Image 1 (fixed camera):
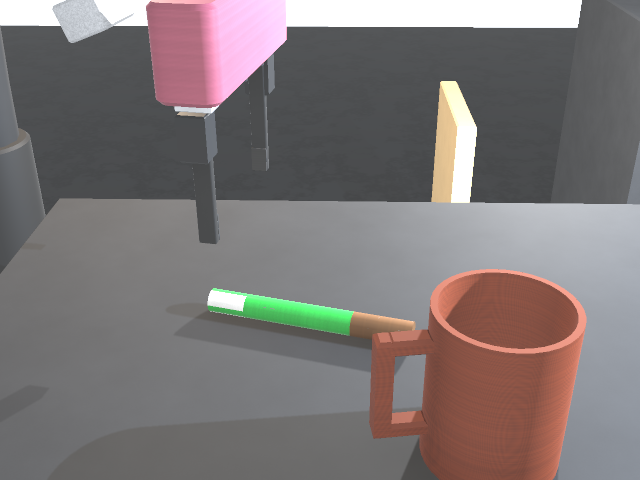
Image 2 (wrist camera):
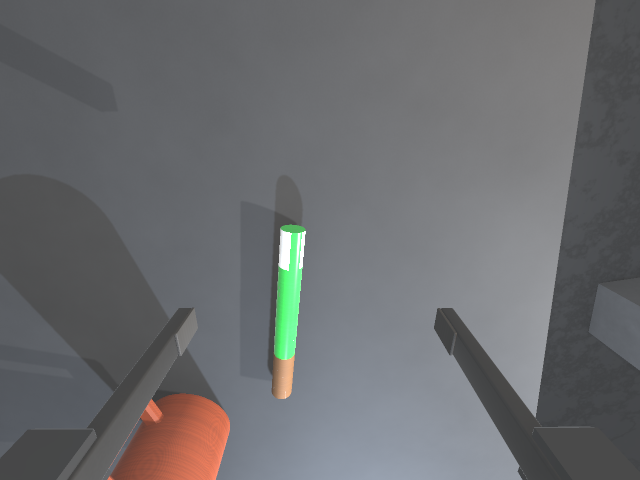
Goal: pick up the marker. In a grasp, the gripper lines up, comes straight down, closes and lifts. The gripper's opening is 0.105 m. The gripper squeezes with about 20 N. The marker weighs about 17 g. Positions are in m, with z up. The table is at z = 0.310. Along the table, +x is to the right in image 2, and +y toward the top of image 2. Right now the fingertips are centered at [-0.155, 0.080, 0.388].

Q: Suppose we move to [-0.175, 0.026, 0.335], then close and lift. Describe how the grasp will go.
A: The fingers miss it, and close on air.

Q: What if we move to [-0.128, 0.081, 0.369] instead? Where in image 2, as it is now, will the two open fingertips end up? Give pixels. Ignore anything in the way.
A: [265, 293] and [476, 293]

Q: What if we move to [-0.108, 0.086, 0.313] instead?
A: [308, 242] and [463, 243]

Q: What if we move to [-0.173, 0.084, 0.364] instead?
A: [177, 282] and [383, 282]

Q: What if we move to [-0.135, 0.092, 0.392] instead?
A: [237, 300] and [493, 300]
